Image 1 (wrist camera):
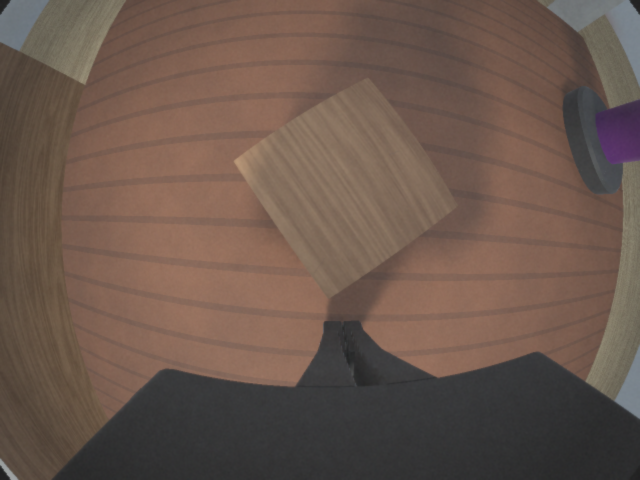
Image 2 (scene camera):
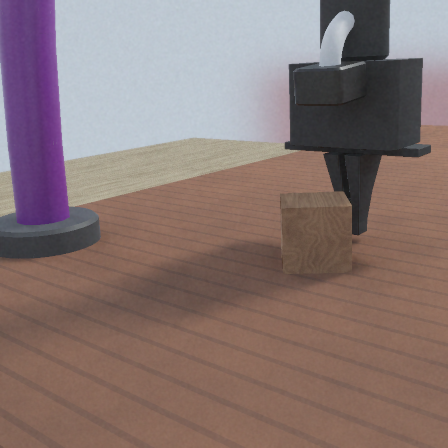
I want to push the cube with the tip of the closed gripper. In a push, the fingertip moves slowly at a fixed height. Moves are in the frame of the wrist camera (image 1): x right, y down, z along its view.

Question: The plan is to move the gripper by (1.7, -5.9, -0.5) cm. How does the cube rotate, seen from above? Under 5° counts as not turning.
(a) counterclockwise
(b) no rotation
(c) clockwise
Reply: a

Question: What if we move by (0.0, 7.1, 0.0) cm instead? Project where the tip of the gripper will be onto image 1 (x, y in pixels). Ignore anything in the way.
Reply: (337, 441)

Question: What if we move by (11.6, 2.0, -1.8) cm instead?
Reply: (541, 352)

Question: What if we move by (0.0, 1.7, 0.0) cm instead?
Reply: (340, 367)

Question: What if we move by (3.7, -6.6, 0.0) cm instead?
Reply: (421, 190)
